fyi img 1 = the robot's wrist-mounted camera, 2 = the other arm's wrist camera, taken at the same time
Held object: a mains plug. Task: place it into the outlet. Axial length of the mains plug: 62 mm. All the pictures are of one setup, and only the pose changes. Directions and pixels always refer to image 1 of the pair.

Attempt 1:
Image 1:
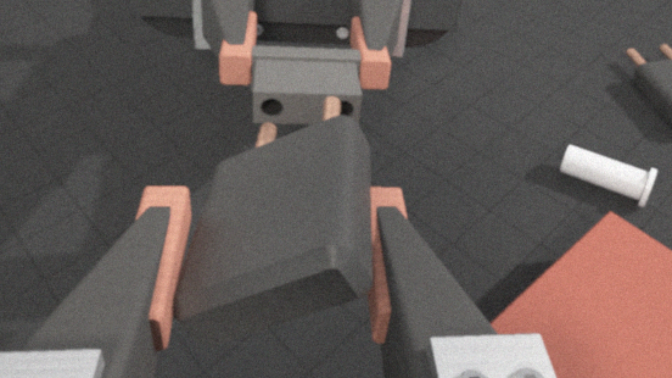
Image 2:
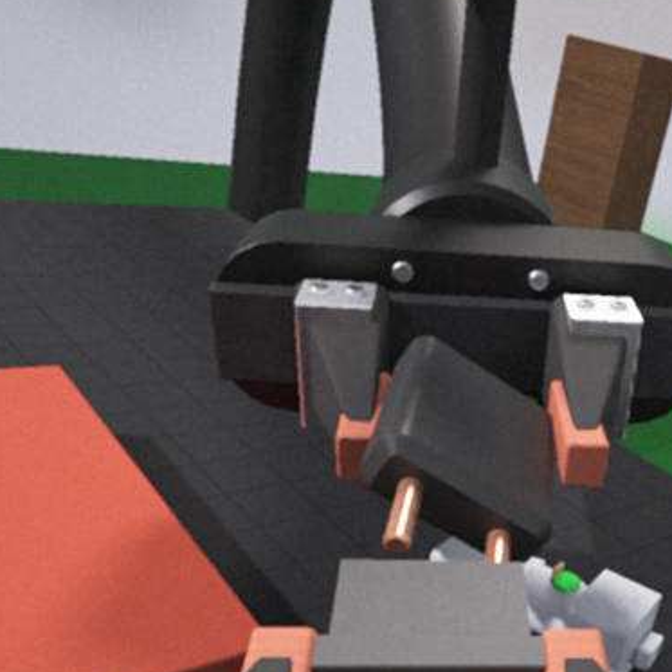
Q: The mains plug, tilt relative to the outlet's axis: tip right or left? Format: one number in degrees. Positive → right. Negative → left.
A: 6
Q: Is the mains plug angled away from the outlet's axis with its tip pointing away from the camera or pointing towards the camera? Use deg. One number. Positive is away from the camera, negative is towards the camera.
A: 1
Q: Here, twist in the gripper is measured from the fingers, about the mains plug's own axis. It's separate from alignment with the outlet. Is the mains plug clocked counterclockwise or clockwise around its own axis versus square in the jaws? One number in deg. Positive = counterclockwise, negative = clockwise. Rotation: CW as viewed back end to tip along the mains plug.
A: 31
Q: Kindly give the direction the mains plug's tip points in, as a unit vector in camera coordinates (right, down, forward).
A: [-0.01, -0.52, 0.85]

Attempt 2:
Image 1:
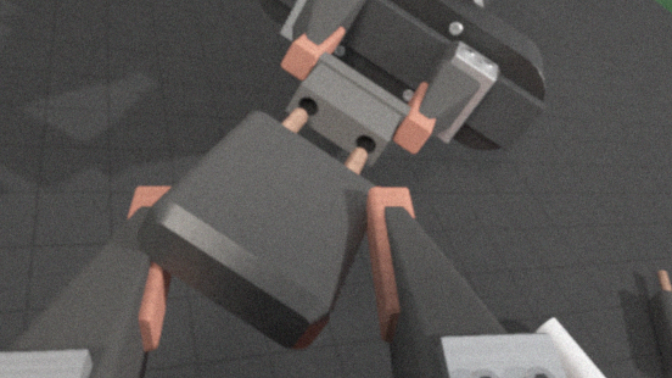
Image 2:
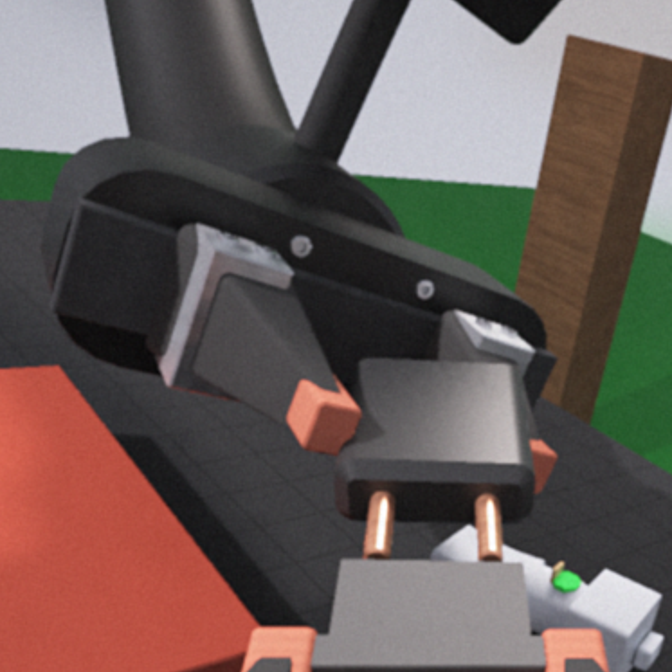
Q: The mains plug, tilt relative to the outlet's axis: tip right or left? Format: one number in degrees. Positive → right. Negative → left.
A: 0
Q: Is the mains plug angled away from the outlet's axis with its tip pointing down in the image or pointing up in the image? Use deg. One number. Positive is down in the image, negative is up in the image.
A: 0
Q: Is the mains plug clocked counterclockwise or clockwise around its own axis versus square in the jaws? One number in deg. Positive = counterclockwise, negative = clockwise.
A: -26
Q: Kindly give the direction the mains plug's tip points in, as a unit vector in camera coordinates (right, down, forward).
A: [0.23, -0.37, 0.90]
